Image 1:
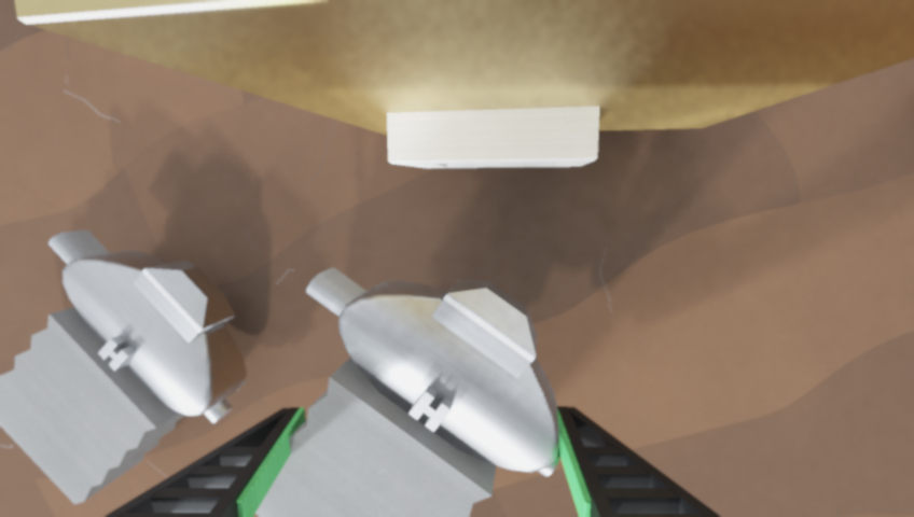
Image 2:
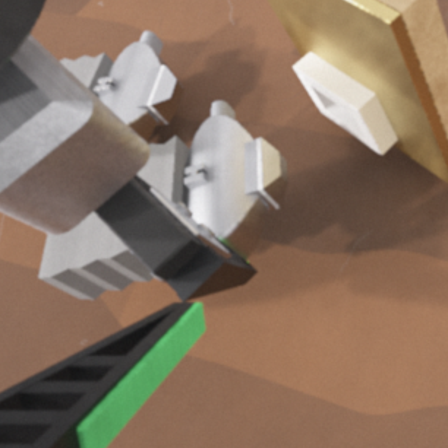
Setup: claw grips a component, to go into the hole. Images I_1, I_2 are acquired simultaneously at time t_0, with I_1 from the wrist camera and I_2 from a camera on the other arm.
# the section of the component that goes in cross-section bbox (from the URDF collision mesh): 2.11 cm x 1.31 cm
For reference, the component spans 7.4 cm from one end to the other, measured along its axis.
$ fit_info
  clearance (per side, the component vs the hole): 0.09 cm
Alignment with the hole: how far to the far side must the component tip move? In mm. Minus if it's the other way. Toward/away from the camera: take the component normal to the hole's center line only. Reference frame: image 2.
2
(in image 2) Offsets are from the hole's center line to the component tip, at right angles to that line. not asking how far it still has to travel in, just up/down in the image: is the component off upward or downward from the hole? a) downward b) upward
a
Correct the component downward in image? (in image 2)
No
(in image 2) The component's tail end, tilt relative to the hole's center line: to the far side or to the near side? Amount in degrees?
25° to the far side
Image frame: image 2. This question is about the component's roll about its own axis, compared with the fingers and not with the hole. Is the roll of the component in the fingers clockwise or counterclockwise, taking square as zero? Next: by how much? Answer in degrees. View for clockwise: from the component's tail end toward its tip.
11° counterclockwise
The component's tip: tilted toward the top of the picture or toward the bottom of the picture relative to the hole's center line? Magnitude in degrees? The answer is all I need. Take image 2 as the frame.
25° down
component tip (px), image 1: (507, 298)
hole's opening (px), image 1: (496, 164)
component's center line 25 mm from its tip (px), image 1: (441, 385)
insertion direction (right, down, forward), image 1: [-0.01, -0.98, -0.17]
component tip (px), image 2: (283, 168)
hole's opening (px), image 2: (337, 111)
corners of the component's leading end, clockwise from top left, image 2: (279, 152), (286, 161), (288, 184), (280, 175)
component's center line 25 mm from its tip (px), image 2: (212, 191)
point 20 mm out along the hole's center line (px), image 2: (295, 150)
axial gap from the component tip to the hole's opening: 27 mm
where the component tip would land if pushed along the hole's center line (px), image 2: (342, 114)
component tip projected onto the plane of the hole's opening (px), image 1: (509, 164)
